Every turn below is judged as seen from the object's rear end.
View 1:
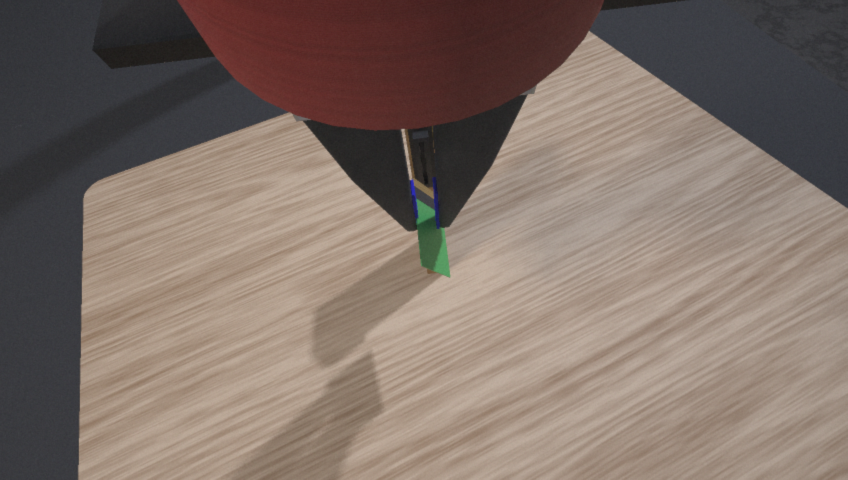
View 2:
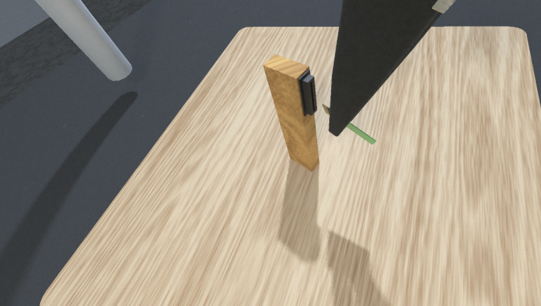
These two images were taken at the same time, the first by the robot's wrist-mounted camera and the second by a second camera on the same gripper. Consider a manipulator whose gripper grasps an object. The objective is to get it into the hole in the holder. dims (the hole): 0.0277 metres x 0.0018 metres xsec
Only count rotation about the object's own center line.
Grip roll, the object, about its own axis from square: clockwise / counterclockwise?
Counterclockwise

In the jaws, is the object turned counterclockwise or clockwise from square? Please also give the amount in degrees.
Counterclockwise, 27°
